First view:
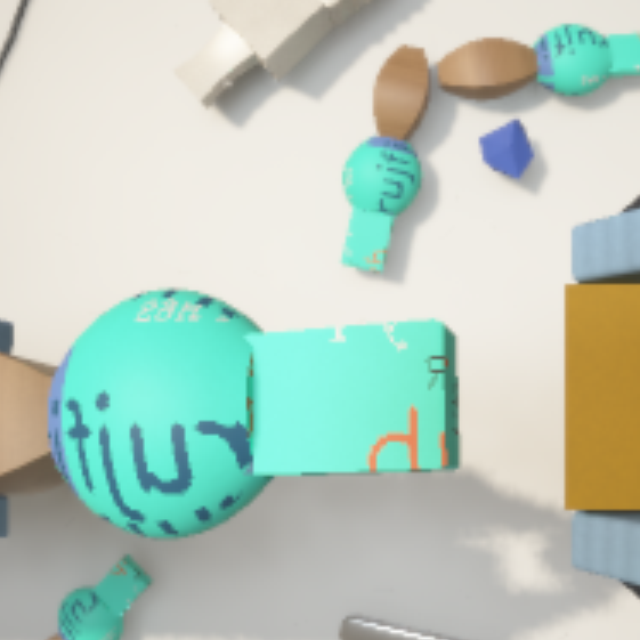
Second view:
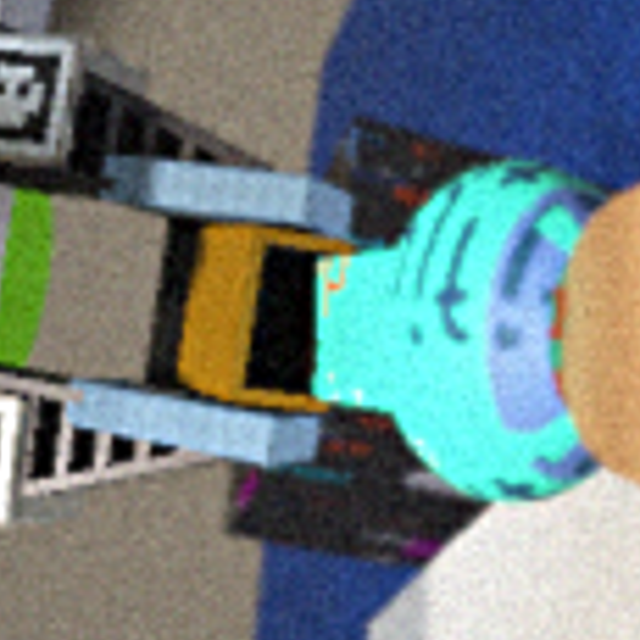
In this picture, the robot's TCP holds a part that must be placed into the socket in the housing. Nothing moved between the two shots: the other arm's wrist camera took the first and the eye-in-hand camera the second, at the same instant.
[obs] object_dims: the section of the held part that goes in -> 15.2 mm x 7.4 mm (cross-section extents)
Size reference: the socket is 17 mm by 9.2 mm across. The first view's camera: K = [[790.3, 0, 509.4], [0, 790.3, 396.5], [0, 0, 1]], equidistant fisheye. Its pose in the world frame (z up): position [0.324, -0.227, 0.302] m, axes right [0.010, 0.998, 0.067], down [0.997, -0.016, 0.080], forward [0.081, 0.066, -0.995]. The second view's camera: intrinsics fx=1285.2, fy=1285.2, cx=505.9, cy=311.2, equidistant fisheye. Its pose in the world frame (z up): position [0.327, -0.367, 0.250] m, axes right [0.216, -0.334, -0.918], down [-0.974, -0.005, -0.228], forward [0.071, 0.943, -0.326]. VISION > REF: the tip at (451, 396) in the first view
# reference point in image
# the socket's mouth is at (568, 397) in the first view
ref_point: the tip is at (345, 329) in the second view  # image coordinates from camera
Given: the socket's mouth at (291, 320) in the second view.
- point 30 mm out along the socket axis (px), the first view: (288, 397)
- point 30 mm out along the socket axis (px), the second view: (400, 337)
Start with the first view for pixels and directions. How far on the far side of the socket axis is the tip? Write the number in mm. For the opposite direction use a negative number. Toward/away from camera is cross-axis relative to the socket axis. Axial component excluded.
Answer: 1.8
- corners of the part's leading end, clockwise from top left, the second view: (318, 262), (375, 265), (373, 394), (315, 394)
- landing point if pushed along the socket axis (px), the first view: (569, 396)
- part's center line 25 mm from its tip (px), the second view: (455, 331)
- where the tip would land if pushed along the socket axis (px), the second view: (305, 322)
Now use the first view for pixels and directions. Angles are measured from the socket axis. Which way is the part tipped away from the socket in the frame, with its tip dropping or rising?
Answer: rising
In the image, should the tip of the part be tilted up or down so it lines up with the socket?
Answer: down
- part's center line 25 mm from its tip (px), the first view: (237, 408)
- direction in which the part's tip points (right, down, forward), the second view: [-0.52, 0.00, 0.85]
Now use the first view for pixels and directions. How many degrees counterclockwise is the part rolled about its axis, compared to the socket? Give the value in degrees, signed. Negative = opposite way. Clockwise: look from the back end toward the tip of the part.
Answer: 7
